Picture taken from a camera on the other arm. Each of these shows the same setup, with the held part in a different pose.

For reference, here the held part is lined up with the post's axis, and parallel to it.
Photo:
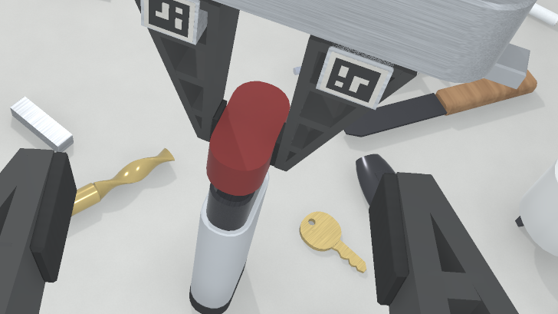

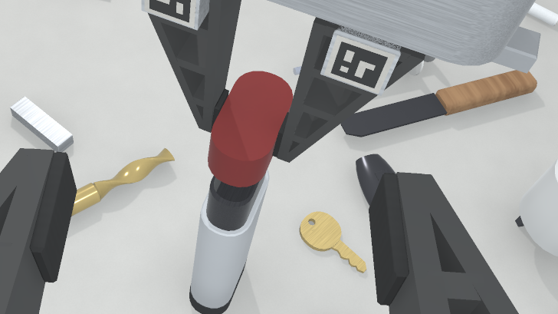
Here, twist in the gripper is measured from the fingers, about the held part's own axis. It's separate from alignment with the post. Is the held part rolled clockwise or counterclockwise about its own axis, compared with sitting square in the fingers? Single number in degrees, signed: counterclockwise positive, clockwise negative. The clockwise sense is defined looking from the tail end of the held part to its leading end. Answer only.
0
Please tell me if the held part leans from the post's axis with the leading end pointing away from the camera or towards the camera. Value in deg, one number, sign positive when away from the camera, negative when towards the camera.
0
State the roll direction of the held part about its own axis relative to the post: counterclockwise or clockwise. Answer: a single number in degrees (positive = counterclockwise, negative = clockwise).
0
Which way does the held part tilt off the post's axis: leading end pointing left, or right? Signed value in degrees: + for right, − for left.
0
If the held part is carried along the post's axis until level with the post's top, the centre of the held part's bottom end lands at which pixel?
(241, 167)

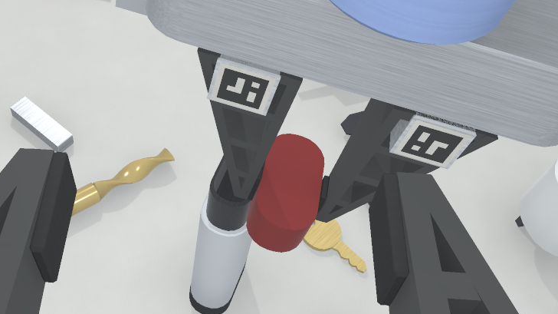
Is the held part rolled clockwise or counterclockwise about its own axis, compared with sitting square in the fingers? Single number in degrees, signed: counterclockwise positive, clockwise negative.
0
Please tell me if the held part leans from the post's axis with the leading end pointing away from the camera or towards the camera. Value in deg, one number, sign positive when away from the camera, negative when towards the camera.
-3
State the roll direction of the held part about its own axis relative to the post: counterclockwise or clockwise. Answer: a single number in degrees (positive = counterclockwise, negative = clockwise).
9
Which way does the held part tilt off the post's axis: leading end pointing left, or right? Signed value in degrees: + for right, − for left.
-5
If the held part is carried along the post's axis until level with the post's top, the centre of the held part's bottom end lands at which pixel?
(278, 207)

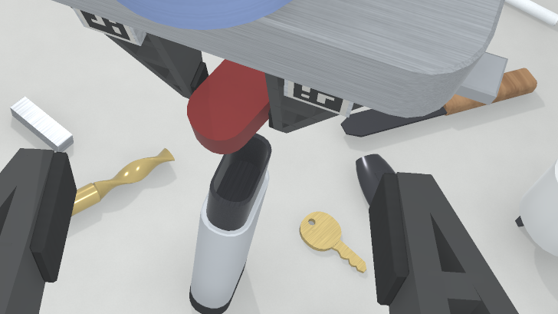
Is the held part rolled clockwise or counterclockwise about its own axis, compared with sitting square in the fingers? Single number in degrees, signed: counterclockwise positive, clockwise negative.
-20
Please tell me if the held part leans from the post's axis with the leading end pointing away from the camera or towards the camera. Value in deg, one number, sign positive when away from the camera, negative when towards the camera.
19
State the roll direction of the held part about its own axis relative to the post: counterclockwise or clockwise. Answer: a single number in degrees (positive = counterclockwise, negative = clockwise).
-20
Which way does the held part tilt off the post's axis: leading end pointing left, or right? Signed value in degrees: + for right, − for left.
6
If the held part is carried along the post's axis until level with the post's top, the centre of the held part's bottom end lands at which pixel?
(232, 150)

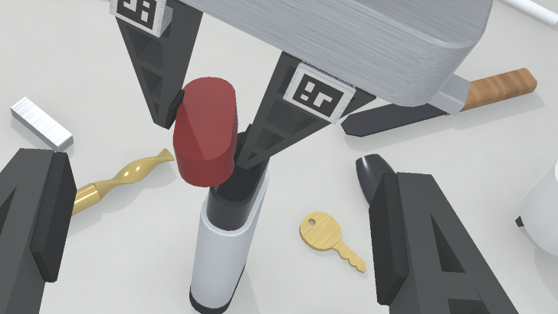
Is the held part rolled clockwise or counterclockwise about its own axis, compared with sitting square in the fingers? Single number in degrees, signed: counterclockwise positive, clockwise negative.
20
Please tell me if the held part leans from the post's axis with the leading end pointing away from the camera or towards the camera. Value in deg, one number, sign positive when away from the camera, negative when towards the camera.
-2
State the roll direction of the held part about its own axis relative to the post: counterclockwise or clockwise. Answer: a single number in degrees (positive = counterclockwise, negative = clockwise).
17
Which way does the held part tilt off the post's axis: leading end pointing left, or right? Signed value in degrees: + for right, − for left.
10
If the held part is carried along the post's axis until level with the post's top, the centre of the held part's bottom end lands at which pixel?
(208, 148)

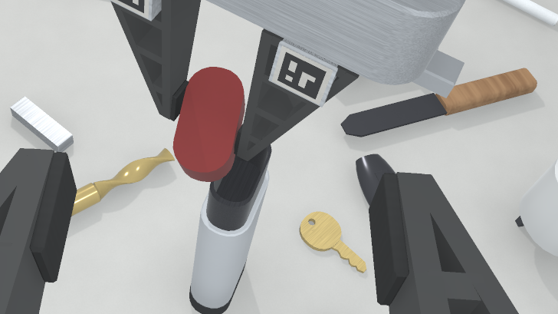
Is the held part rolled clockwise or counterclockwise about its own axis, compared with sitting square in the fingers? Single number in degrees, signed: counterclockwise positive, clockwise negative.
17
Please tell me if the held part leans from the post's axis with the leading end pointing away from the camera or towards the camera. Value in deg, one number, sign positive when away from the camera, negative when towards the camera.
21
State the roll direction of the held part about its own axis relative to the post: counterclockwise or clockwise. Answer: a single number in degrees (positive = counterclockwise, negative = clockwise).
10
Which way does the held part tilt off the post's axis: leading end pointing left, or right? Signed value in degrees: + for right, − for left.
6
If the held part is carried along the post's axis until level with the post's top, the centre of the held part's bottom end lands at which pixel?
(210, 141)

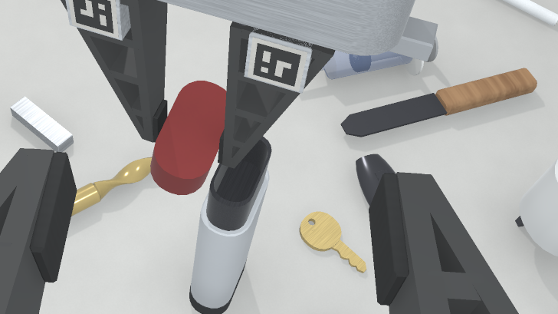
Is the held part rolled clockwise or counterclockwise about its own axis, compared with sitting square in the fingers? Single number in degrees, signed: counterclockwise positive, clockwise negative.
-1
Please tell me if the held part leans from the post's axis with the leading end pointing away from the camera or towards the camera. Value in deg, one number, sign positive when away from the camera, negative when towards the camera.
9
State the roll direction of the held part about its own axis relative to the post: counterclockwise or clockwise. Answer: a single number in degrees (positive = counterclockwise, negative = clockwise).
2
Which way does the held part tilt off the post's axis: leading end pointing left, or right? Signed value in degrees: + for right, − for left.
-6
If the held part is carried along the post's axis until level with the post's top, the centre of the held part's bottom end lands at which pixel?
(188, 156)

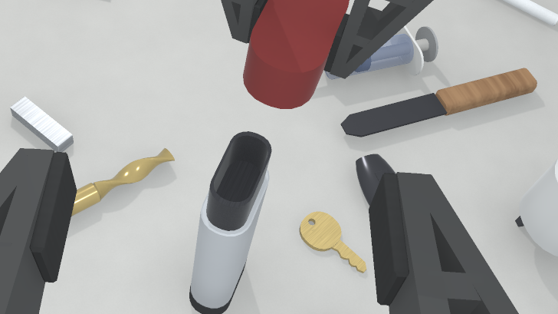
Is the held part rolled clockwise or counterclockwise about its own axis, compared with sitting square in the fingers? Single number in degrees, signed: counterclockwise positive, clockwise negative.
0
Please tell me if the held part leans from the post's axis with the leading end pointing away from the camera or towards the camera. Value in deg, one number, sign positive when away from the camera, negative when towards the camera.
2
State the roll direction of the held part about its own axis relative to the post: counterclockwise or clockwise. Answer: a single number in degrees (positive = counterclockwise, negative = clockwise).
0
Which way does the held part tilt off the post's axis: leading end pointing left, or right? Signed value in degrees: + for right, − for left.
-1
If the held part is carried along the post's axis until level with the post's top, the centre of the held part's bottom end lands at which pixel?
(259, 175)
